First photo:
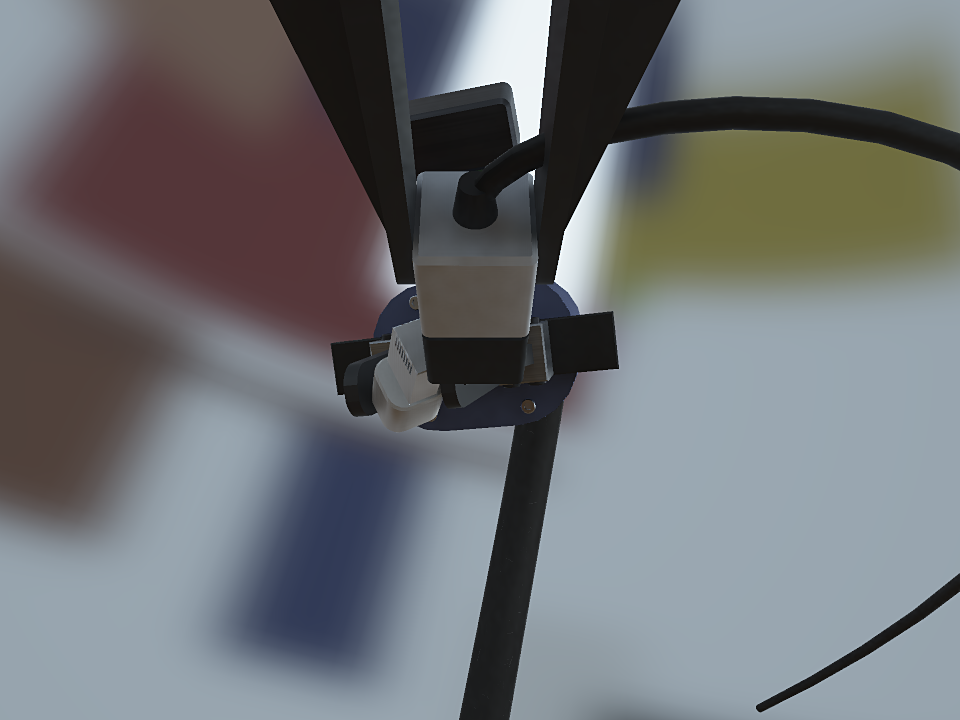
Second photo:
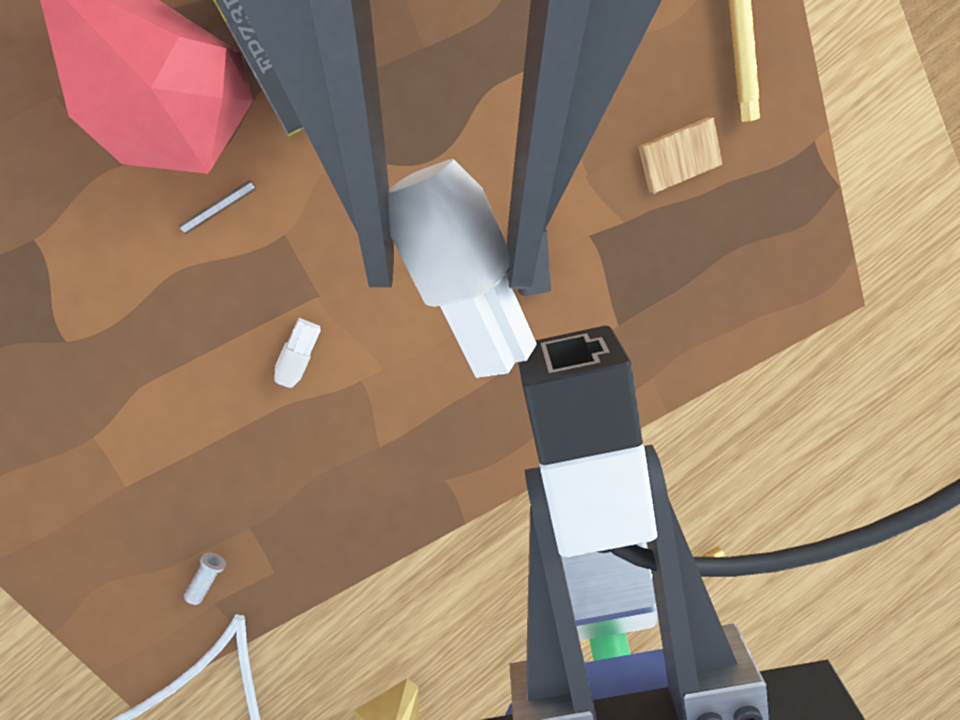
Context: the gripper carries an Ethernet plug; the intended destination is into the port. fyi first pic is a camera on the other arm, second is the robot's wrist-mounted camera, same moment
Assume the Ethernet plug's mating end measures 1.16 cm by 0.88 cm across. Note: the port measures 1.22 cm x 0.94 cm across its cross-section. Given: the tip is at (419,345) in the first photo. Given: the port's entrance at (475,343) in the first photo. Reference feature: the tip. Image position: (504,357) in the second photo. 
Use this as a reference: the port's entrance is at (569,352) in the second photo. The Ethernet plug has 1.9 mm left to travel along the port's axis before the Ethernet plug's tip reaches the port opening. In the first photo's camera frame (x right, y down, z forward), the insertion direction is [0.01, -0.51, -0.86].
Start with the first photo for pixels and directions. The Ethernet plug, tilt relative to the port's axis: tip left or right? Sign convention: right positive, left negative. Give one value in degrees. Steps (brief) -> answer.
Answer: Tip at (419,345)
30 mm back along its center line: (404,404)
If it were straight, that would be at (428,411)
The difference has a component of 23.4 px left
At about 4.17 px/mm, that's 23.4 / 4.17 = 5.6 mm
Its back end leans asin(5.6 / 30) = 11° that way, so its tip points right
Answer: 11

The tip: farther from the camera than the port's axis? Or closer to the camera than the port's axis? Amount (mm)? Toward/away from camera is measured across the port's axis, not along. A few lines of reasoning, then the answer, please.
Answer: The first photo: tip at (419,345), port at (475,343)
The second photo: tip at (504,357), port at (569,352)
Let g be the gap along the axis, d the offset away from the first photo's camera, and s the offset to the right in the first photo
s ≈ -11.2 mm
In the first photo it looks 0.5 mm out along the axis: 0.53 g - 0.84 d - 0.07 s = 0.5
In the second photo it looks 1.2 mm out along the axis: 0.92 g - 0.39 d - 0.01 s = 1.2
Solving: g = 1.8 mm, d = 1.5 mm
Answer: 1.5 mm farther

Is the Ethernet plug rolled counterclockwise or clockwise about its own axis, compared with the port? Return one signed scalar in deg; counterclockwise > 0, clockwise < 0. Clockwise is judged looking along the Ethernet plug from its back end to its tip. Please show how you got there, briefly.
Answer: Across its tip, its midline runs from (399,352) to (439,338)
Matched to the port, that would run from (397,343) to (441,347)
So it's rolled about 28° clockwise
Answer: -28

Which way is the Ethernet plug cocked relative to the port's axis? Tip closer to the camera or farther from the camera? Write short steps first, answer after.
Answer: Tip at (419,345)
30 mm back along its center line: (404,404)
If it were straight, that would be at (428,411)
The difference has a component of 8.1 px farther from the camera
At about 3.71 px/mm, that's 8.1 / 3.71 = 2.2 mm
Its back end leans asin(2.2 / 30) = 4° that way, so its tip points closer to the camera
Answer: closer
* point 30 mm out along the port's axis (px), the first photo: (475,410)
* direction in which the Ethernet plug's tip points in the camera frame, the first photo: [0.20, -0.45, -0.87]
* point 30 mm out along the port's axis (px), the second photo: (537,183)
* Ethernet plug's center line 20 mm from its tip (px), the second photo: (458,257)
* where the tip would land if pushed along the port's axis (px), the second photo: (507,366)
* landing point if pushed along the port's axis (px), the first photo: (418,340)
